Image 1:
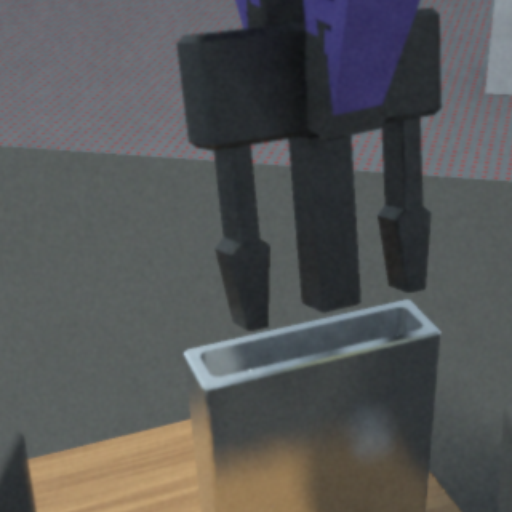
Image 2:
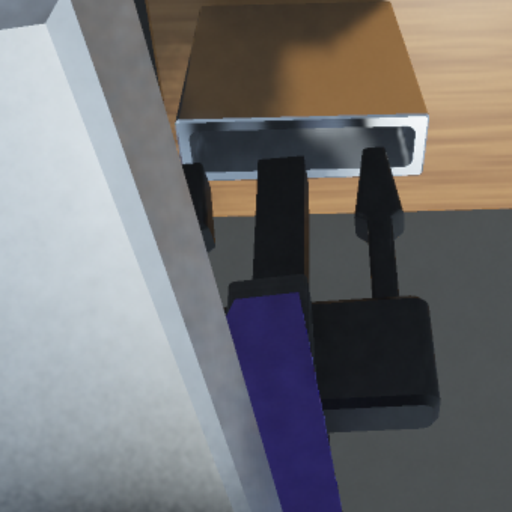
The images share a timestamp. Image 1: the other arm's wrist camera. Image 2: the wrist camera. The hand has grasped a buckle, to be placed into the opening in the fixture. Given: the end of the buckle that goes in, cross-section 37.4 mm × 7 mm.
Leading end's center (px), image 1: (331, 305)
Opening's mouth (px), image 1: (313, 340)
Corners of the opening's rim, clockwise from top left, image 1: (197, 353), (404, 305), (426, 328), (212, 378)
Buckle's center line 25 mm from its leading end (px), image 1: (320, 152)
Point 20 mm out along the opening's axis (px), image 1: (312, 233)
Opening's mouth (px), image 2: (302, 149)
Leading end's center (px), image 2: (284, 170)
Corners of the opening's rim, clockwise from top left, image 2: (188, 131), (416, 125), (412, 167), (193, 172)
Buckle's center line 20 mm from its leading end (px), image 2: (282, 270)
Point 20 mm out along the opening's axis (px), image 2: (306, 220)
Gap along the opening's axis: 6 mm
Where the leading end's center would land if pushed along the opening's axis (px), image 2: (283, 150)
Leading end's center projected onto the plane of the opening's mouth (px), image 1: (331, 336)

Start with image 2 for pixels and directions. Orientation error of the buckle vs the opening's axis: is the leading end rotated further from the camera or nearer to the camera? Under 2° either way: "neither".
Nearer

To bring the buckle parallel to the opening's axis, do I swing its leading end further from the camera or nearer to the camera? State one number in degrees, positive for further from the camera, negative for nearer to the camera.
14

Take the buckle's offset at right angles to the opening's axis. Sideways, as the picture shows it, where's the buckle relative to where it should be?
Too far left

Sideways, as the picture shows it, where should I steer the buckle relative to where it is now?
Further right

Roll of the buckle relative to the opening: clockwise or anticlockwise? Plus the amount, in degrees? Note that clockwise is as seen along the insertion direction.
Anticlockwise, 7°

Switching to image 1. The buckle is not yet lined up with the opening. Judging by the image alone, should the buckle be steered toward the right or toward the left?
Toward the left
